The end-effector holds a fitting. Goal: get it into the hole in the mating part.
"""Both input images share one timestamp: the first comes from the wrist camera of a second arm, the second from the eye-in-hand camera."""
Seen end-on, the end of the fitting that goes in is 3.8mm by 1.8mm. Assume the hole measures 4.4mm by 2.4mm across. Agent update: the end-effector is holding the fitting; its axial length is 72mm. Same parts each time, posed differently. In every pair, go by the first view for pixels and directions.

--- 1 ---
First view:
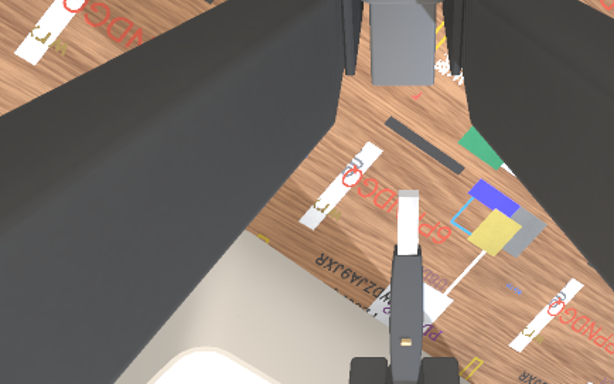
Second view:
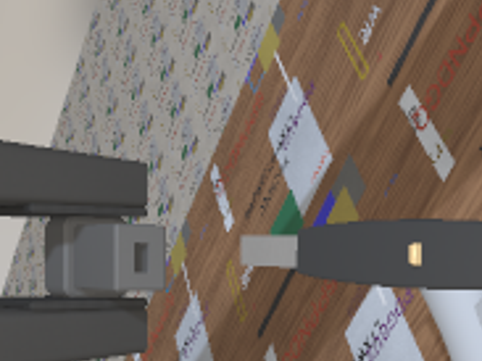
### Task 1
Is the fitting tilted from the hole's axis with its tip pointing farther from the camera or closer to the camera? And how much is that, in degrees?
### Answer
Farther, 2.4°
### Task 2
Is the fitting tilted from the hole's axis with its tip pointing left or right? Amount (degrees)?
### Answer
Right, 0.7°
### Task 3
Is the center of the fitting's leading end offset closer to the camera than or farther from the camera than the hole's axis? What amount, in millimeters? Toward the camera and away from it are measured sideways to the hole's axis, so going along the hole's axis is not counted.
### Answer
Farther, 1.0 mm
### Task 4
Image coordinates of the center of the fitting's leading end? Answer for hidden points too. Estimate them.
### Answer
(408, 193)
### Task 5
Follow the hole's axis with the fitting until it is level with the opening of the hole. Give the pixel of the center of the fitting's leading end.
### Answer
(409, 68)

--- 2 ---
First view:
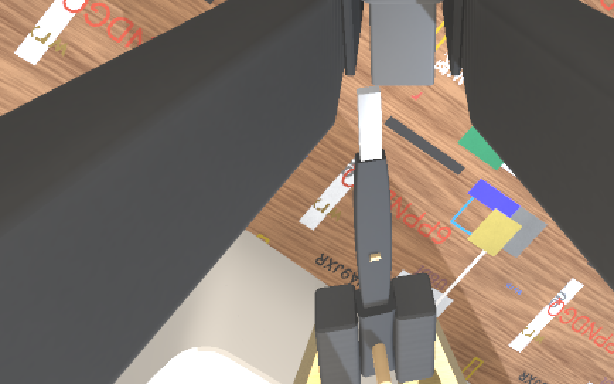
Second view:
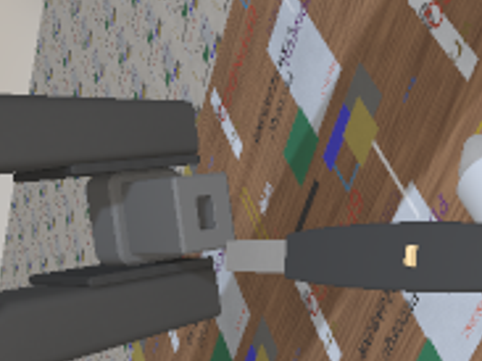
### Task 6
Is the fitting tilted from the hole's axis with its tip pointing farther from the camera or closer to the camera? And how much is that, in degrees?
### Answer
0.0°
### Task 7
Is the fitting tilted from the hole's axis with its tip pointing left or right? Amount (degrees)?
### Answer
0.0°
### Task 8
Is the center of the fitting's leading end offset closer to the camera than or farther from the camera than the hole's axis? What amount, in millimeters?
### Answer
Farther, 0.7 mm
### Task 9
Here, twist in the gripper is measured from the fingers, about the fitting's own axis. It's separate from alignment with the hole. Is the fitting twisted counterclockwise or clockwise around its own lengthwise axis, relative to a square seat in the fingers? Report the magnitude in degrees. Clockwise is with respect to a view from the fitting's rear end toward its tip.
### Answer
Clockwise, 3.9°
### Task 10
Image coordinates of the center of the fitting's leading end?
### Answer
(368, 90)
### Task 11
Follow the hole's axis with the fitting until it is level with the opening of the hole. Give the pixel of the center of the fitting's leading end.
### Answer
(368, 70)

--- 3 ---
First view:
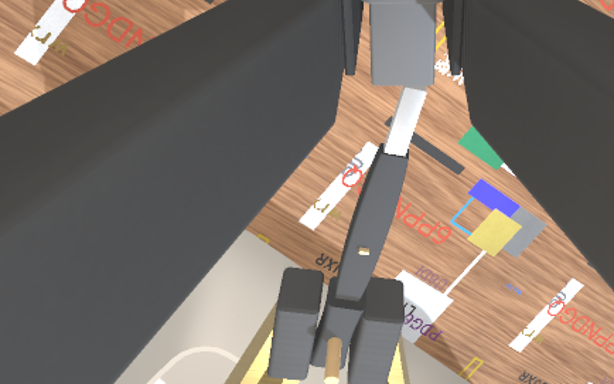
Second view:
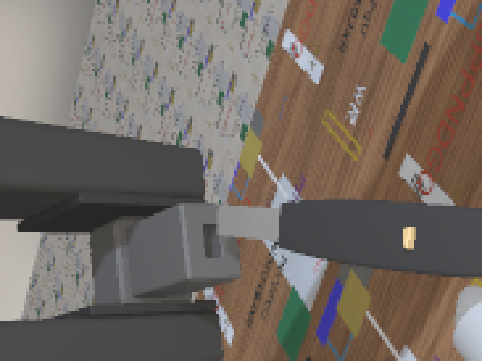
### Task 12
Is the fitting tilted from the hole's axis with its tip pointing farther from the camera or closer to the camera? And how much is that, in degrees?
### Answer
Farther, 0.4°
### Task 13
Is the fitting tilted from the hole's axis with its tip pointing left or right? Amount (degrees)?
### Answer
Right, 14.8°
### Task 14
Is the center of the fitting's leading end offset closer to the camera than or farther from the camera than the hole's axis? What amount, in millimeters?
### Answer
Farther, 0.1 mm
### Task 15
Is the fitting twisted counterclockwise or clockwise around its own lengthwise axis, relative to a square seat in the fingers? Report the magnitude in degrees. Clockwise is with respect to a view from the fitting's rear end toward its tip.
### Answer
Clockwise, 0.9°
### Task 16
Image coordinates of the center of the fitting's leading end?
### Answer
(415, 86)
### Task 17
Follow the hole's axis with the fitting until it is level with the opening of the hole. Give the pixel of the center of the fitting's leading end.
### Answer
(416, 71)
